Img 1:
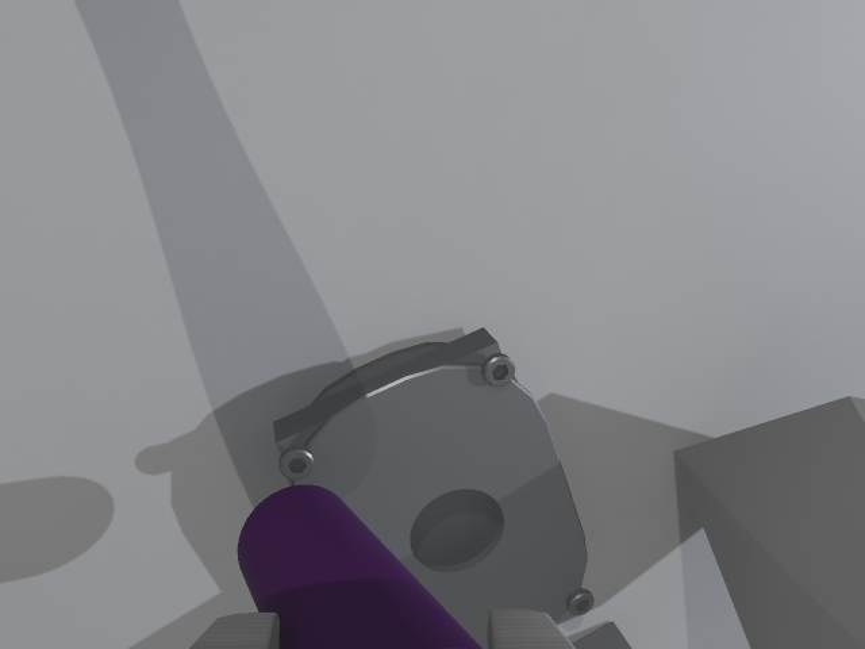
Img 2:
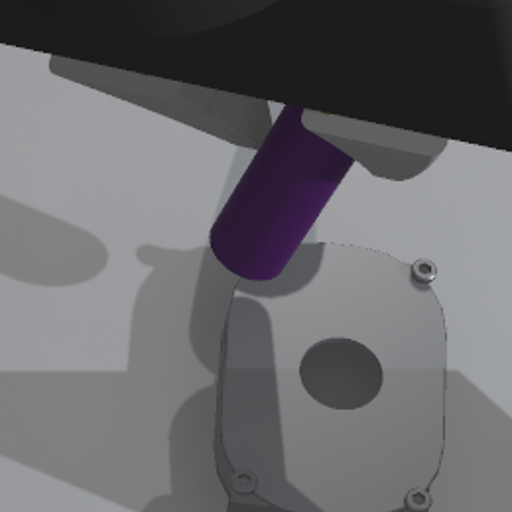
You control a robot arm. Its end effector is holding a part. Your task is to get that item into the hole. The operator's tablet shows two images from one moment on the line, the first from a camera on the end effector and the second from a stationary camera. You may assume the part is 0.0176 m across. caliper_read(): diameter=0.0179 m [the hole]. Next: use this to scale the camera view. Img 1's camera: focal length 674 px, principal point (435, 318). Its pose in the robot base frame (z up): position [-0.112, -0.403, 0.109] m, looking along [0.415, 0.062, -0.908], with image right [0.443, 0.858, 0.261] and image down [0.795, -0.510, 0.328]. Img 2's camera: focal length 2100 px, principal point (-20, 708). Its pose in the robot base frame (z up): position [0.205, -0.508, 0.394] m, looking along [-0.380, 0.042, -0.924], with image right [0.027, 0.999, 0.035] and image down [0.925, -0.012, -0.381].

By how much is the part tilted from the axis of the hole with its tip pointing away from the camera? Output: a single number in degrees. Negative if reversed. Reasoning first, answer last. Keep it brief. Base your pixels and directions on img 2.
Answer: Tip at (247, 247)
30 mm back along its center line: (309, 150)
If it were straight, that would be at (270, 159)
The difference has a component of 23.7 px further from the camera
At about 4.11 px/mm, that's 23.7 / 4.11 = 5.8 mm
Its back end leans asin(5.8 / 30) = 11° that way, so its tip points nearer to the camera
Answer: -11

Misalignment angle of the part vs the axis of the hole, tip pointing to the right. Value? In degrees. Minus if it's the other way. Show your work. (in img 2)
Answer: Tip at (247, 247)
30 mm back along its center line: (309, 150)
If it were straight, that would be at (270, 159)
The difference has a component of 33.6 px to the right
At about 5.03 px/mm, that's 33.6 / 5.03 = 6.7 mm
Its back end leans asin(6.7 / 30) = 13° that way, so its tip points to the left
Answer: -13

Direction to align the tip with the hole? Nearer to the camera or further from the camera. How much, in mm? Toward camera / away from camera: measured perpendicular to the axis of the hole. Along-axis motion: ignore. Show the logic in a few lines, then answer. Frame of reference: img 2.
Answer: Img 2: tip at (247, 247), hole at (341, 373)
Img 1: tip at (297, 542), hole at (457, 531)
Let g be the gap along the axis, d the offset away from img 2's camera, and s the offset to the right in img 2
s ≈ -26.8 mm
In img 2 it looks 18.4 mm out along the axis: 0.55 g + 0.83 d + 0.04 s = 18.4
In img 1 it looks -9.2 mm out along the axis: 0.65 g - 0.74 d + 0.18 s = -9.2
Solving: g = 11.4 mm, d = 15.9 mm
Answer: Nearer, 15.9 mm
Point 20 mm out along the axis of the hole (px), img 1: (495, 611)
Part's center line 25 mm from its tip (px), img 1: (352, 624)
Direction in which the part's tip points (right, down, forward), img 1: [-0.44, -0.09, 0.90]
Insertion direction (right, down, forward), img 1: [-0.26, -0.33, 0.91]
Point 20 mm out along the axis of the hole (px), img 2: (360, 321)
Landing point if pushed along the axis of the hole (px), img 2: (239, 278)
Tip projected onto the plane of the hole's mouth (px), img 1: (292, 499)
